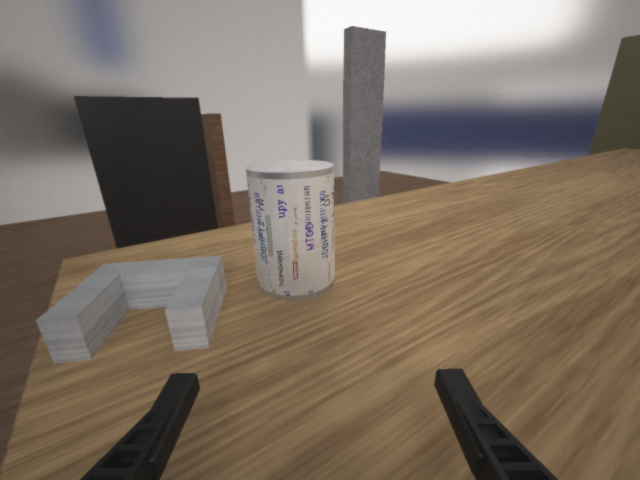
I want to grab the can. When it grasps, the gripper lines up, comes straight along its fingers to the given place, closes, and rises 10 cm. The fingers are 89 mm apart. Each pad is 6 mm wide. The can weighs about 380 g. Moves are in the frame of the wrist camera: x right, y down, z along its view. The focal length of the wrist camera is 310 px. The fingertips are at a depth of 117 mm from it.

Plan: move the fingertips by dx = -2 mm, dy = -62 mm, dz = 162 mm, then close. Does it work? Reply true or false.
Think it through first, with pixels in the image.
Open fingertips: (267, 230) and (366, 228)
Their height above the table: 54 mm
Way in: a finger hits the can at (261, 235).
Answer: false

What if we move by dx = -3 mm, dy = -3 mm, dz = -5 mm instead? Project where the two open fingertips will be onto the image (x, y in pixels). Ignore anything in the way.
(185, 380) and (431, 376)

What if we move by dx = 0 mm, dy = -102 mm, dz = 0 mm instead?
(199, 111) and (434, 105)

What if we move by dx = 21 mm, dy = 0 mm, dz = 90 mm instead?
(282, 319) and (416, 317)
